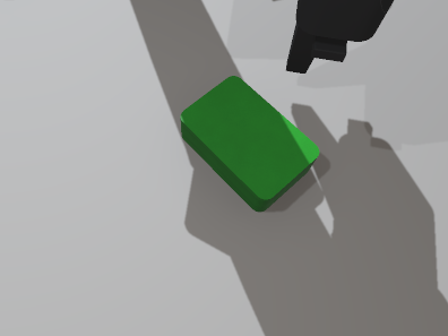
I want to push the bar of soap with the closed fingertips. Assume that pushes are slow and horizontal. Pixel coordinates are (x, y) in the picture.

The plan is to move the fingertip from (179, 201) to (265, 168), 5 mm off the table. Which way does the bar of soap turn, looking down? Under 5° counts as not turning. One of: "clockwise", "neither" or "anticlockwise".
anticlockwise

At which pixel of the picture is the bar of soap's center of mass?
(246, 142)

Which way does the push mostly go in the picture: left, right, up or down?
right
